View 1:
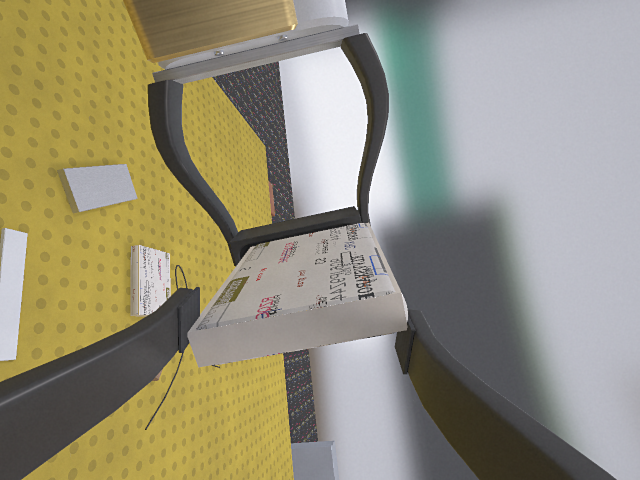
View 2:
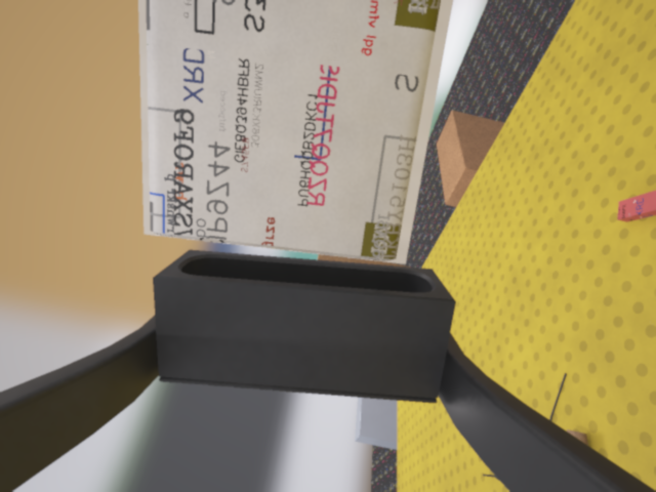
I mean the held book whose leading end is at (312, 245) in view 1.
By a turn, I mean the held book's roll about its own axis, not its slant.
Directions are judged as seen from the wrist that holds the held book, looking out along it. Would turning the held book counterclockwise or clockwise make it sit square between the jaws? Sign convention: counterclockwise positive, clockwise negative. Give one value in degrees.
-18

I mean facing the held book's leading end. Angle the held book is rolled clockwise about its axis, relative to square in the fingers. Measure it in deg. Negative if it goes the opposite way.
18
